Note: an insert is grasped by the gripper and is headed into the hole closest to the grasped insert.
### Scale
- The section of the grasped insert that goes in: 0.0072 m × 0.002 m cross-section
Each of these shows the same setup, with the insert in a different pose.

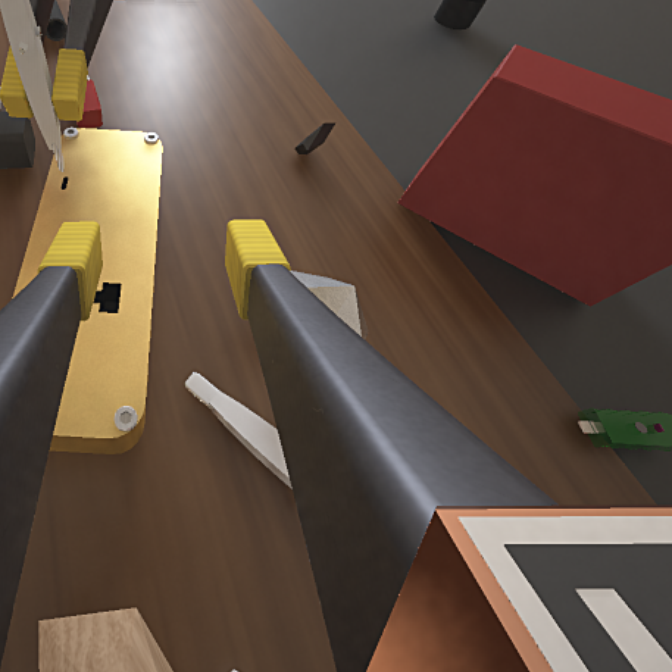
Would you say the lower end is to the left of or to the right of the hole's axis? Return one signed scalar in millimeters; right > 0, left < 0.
0
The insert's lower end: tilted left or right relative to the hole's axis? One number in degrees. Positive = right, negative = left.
4
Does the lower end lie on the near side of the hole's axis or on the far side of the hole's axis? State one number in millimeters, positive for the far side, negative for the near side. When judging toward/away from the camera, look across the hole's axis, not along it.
-2

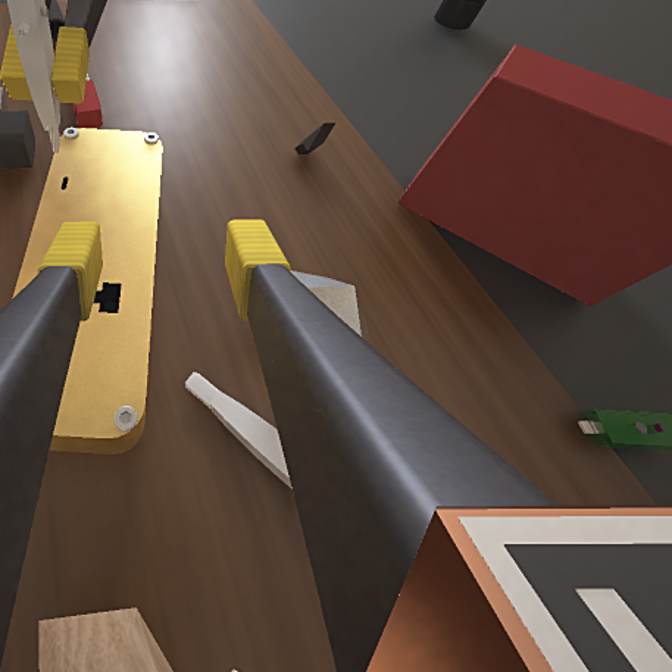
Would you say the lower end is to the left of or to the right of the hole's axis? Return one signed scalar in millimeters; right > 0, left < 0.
0
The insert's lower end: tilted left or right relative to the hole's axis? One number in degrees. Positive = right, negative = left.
0
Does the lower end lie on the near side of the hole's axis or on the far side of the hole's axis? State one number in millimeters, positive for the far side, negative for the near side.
0

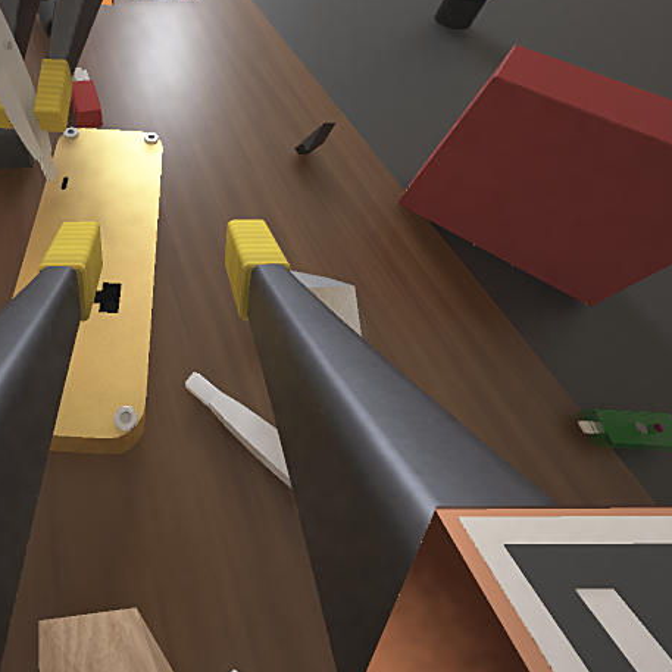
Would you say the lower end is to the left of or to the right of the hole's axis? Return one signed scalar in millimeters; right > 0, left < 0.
-4
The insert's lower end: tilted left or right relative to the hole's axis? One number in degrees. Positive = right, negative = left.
9
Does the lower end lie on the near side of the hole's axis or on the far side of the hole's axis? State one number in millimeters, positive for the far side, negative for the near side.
-6

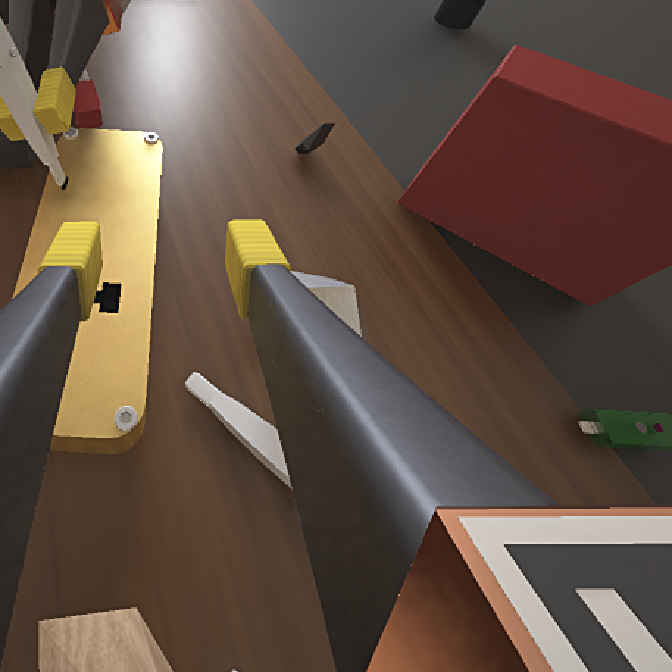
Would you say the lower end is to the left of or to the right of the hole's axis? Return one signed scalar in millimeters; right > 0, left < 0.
-1
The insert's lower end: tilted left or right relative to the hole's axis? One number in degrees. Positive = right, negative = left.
12
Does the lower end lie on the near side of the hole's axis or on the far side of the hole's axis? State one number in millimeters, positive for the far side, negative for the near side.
-3

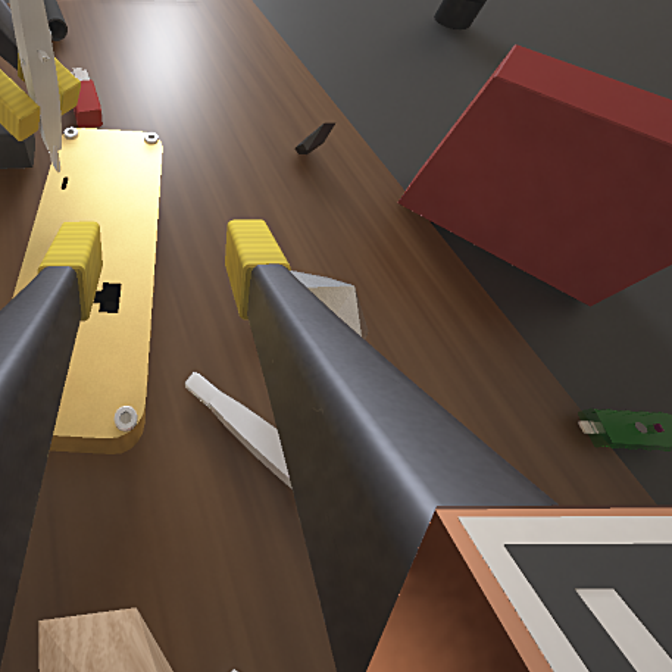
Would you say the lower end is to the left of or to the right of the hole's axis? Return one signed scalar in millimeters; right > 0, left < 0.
-2
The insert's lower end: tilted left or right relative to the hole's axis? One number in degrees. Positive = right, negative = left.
-2
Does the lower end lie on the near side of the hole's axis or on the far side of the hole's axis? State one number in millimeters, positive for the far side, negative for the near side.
-5
